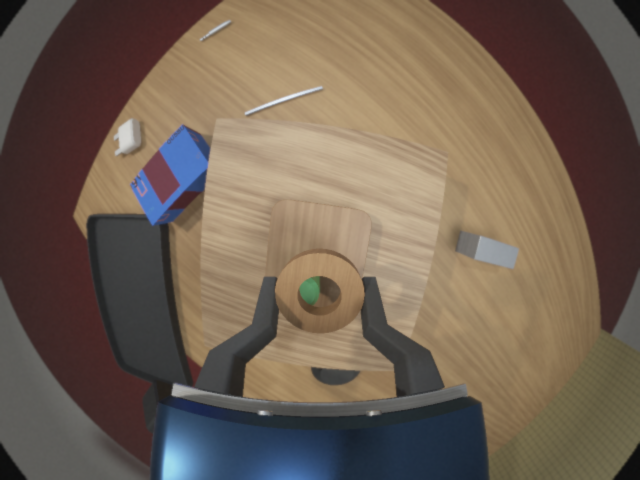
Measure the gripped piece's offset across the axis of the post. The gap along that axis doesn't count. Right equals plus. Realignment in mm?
-9.1 mm
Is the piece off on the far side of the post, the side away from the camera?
No
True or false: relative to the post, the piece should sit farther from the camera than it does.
True
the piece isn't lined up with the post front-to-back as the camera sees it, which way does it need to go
back, away from the camera
